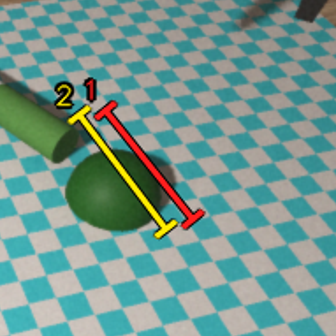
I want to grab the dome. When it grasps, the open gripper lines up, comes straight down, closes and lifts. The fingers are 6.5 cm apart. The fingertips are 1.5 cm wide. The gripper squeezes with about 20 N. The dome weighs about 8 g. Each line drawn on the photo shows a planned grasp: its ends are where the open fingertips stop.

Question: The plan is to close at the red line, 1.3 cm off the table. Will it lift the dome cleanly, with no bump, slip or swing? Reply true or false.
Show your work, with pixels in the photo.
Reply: Open fingertips: (105, 110) and (192, 219)
Way in: clear.
The fingers overlap it by 0.4 cm from their tips.
They meet a corner or a slope.
That's too steep for friction to hold.
Answer: false
